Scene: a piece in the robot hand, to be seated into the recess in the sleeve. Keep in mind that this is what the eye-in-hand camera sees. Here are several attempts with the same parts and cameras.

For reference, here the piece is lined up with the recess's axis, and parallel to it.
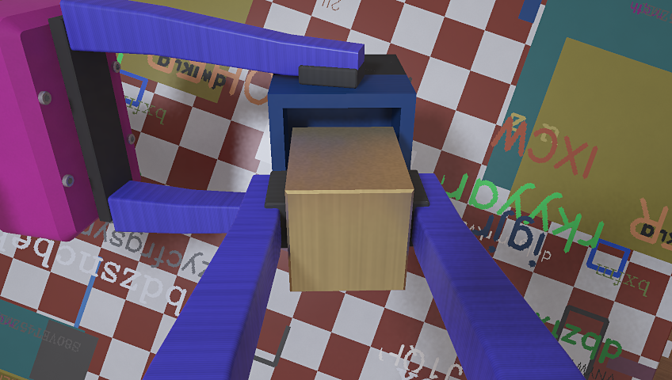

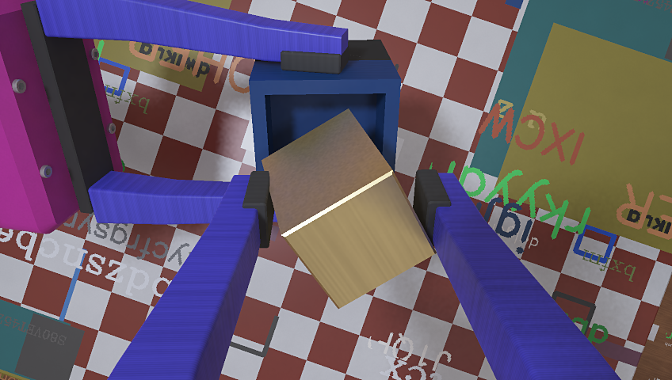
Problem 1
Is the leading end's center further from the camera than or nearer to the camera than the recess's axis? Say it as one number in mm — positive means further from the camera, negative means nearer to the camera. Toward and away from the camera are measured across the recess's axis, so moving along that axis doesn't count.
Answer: 4.5

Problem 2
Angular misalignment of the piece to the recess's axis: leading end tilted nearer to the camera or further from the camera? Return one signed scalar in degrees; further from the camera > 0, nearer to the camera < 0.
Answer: -1

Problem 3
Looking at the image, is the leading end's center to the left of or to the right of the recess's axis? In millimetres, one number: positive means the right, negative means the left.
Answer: 0.0
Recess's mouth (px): (325,149)
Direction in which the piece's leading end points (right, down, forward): [-0.24, -0.50, 0.83]

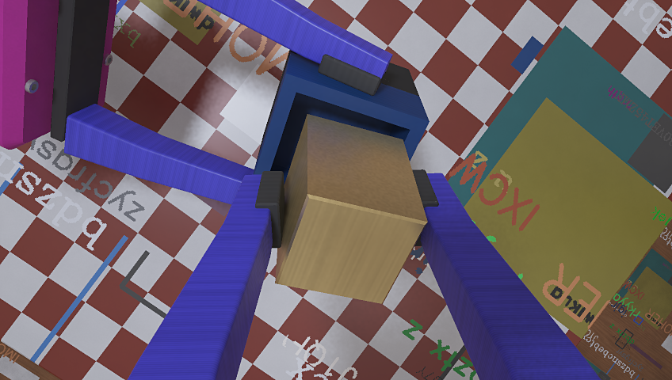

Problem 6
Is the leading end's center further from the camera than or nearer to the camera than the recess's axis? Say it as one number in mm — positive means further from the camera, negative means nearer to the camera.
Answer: -0.2

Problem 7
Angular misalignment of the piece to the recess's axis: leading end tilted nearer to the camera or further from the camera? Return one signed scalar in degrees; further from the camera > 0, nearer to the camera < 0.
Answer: -4

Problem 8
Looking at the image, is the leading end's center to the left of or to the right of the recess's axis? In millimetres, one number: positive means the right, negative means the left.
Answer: 2.0
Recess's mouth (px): (334,161)
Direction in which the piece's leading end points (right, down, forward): [-0.05, -0.59, 0.81]

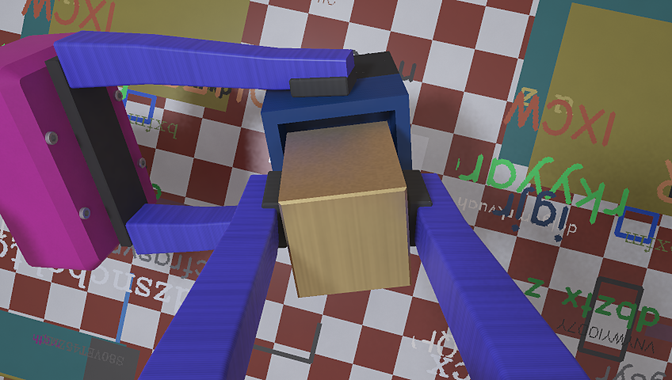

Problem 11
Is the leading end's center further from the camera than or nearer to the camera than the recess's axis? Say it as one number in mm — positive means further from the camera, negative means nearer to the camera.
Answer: -3.3

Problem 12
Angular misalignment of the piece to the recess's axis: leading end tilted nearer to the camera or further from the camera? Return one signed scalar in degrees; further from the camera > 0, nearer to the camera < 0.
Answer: 0

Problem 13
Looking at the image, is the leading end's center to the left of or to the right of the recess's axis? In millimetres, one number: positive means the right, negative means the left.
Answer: -0.1
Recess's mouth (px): (342,169)
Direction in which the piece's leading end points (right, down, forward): [-0.03, -0.51, 0.86]

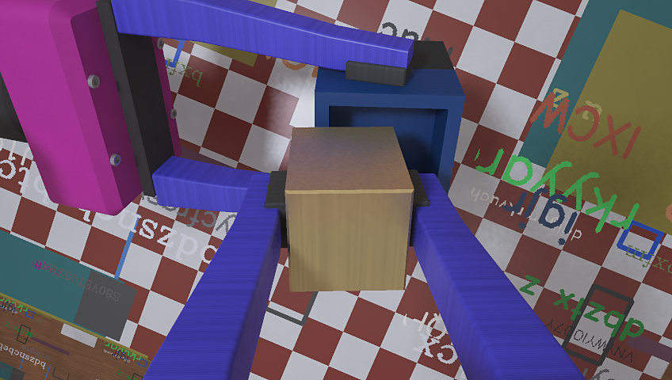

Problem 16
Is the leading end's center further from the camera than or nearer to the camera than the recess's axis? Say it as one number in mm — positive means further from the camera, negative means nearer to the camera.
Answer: -1.1

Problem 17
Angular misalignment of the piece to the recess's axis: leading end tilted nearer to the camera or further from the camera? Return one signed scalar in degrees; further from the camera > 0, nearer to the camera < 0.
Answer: 6

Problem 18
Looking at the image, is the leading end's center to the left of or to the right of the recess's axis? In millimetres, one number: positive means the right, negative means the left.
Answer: -14.6
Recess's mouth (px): (384,158)
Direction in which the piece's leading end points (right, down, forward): [-0.03, -0.48, 0.88]

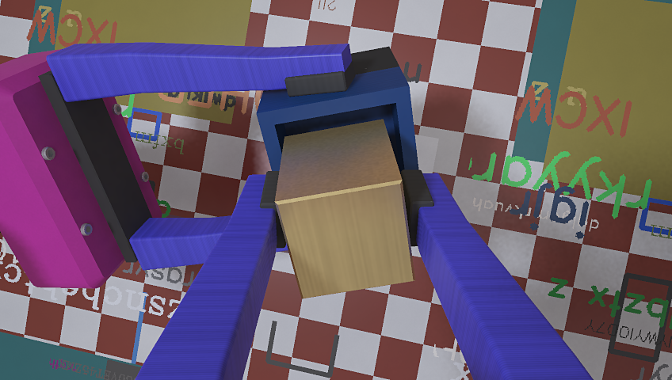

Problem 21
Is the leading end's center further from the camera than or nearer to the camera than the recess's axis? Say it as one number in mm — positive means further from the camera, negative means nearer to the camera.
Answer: 0.9

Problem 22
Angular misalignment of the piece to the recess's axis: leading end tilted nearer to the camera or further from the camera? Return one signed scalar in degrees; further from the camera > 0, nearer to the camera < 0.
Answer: 0

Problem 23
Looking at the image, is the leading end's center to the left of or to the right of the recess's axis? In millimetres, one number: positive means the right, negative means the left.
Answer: -1.1
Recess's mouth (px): (345,168)
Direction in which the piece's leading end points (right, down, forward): [-0.03, -0.48, 0.88]

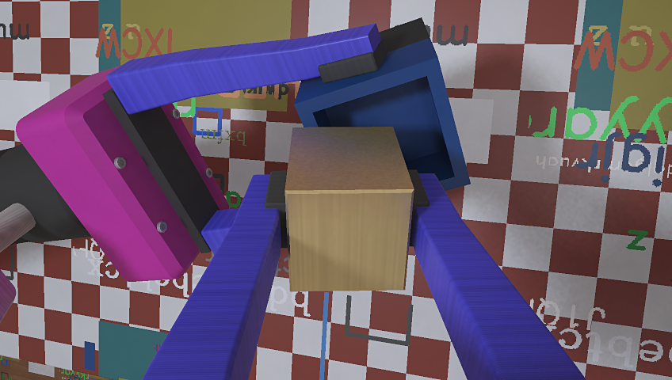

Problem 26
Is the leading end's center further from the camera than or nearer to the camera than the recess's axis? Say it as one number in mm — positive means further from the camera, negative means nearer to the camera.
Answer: 4.7

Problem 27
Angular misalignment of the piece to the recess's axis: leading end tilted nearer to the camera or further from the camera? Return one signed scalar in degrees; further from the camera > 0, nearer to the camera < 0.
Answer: 3

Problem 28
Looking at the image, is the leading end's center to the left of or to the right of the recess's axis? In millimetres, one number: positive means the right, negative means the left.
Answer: -14.9
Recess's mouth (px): (385,145)
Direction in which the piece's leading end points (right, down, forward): [-0.03, -0.48, 0.88]

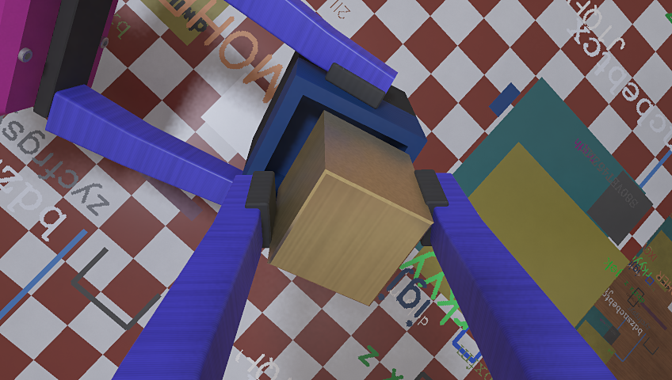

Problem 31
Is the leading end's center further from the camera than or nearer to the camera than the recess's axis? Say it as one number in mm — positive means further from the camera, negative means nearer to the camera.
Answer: -0.6

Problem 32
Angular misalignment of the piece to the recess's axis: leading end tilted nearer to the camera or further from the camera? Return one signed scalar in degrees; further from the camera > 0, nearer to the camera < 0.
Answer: 0

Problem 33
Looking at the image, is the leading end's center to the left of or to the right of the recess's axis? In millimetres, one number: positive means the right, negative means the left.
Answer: 4.5
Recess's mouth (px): (329,169)
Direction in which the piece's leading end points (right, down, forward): [-0.03, -0.48, 0.88]
